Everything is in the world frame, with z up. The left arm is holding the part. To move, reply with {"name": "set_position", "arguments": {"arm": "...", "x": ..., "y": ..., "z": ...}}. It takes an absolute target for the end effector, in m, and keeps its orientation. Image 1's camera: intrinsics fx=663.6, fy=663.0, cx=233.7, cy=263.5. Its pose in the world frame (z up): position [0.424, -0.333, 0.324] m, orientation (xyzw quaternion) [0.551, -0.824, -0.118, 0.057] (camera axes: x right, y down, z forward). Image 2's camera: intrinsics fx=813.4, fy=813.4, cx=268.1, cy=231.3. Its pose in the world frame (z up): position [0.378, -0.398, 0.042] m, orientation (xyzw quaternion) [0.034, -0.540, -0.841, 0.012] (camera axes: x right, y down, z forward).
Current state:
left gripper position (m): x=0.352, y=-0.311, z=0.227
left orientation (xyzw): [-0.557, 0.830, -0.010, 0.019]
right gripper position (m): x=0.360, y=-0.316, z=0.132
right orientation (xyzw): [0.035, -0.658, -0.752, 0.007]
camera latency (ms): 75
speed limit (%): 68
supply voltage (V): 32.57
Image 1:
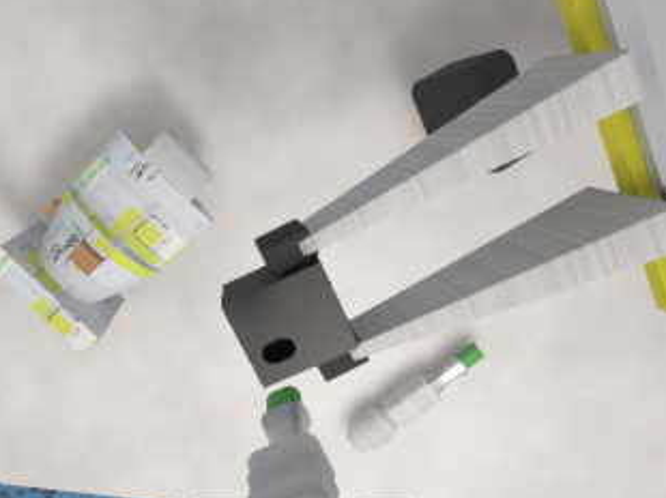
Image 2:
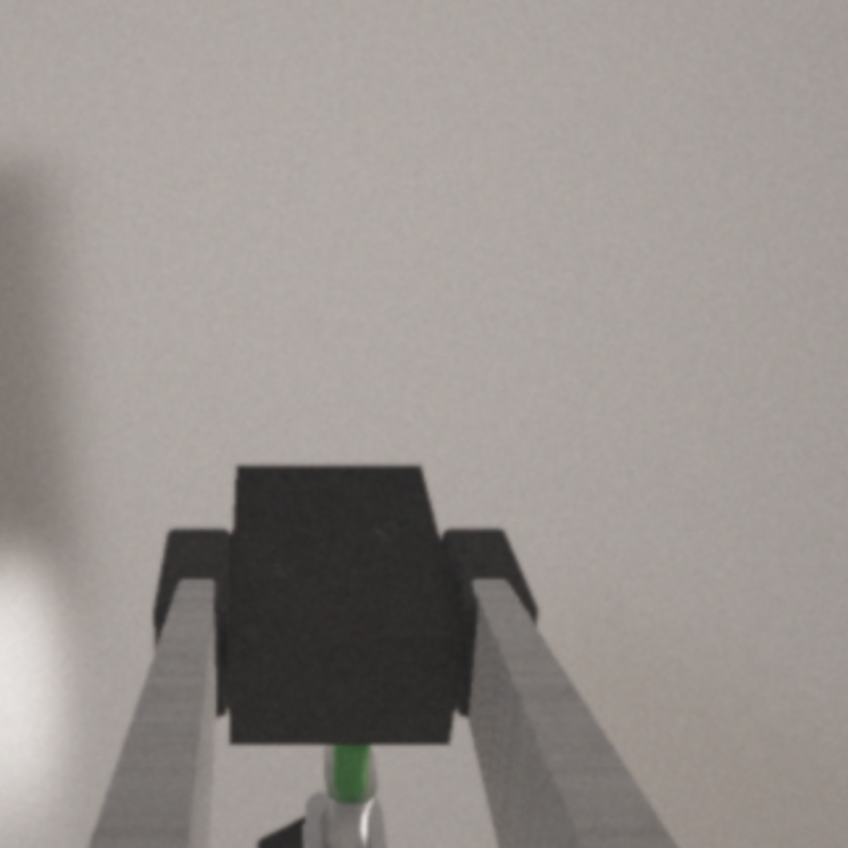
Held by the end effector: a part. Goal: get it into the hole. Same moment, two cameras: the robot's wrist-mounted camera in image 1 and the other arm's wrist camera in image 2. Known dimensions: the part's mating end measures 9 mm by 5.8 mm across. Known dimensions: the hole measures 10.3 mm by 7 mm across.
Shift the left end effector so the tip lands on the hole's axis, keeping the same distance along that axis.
{"name": "set_position", "arguments": {"arm": "left", "x": 0.352, "y": -0.311, "z": 0.227}}

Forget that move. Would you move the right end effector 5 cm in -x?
{"name": "set_position", "arguments": {"arm": "right", "x": 0.310, "y": -0.316, "z": 0.132}}

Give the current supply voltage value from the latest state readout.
32.57 V
